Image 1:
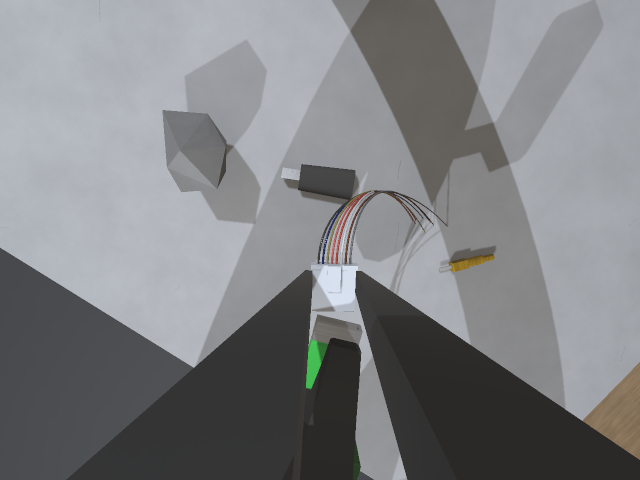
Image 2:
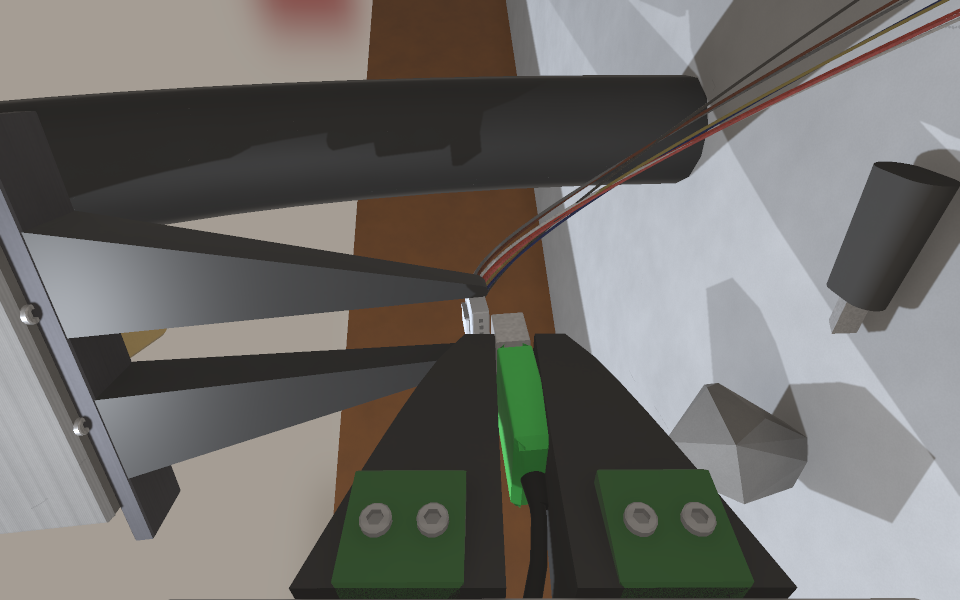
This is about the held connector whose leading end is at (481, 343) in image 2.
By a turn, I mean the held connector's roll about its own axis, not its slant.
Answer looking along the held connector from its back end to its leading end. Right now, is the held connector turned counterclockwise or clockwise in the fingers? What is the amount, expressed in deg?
0 degrees
